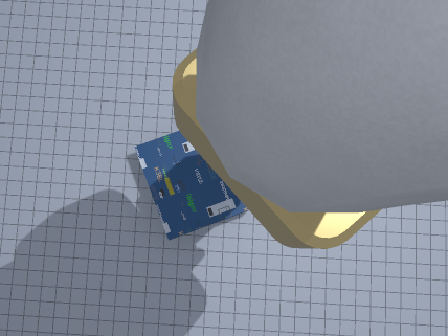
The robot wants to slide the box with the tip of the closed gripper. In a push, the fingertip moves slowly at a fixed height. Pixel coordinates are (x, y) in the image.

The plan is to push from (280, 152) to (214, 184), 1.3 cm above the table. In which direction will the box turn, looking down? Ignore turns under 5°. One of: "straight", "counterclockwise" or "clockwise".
clockwise
